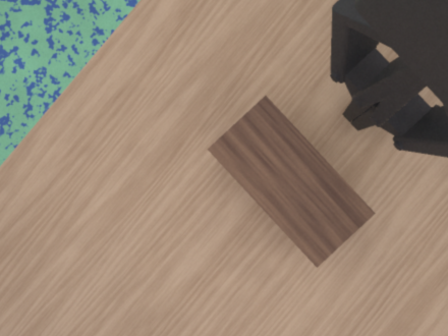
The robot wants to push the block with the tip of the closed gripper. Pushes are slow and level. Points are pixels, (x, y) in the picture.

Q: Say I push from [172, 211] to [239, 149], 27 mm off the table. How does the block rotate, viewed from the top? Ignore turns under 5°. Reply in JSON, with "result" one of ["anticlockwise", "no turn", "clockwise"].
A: {"result": "clockwise"}
